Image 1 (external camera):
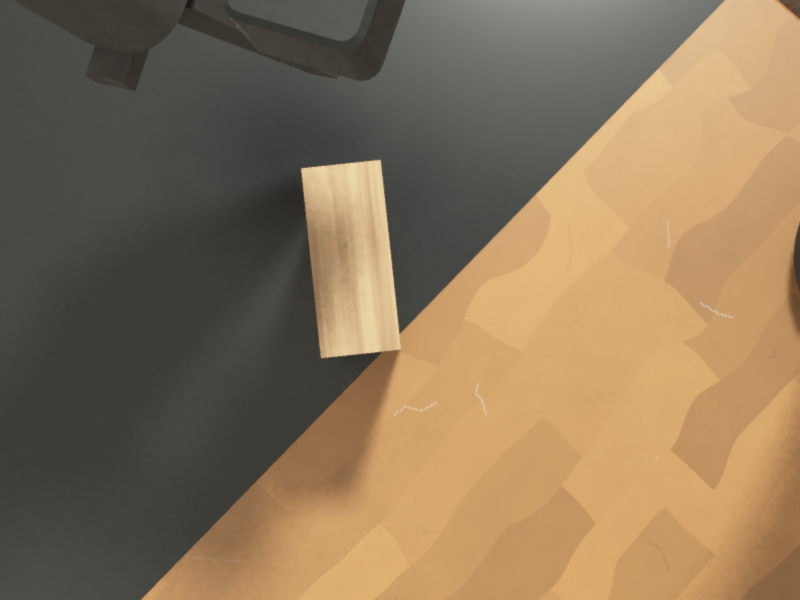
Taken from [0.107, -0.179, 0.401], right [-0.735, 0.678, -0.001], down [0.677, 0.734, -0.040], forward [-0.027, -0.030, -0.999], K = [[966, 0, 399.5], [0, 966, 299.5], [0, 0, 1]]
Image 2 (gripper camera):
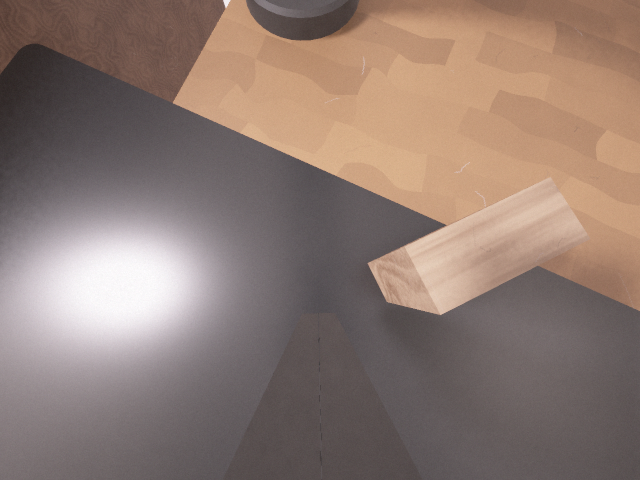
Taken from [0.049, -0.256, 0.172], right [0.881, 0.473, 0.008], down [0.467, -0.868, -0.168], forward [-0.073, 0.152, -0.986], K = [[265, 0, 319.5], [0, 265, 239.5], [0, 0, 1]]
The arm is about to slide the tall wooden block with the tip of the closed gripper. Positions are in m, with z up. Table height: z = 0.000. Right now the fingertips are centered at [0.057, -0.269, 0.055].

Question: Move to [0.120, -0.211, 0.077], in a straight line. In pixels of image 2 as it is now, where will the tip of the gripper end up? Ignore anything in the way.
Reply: [552, 267]

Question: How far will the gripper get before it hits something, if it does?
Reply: About 0.036 m

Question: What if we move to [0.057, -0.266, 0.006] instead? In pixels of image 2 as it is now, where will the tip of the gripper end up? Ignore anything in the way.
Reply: [320, 306]

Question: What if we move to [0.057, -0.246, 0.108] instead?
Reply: [366, 263]

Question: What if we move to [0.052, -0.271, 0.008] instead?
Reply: [309, 309]

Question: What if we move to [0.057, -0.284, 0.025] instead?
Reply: [305, 339]

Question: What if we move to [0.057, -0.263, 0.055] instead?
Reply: [325, 310]

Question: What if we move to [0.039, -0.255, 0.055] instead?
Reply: [296, 273]
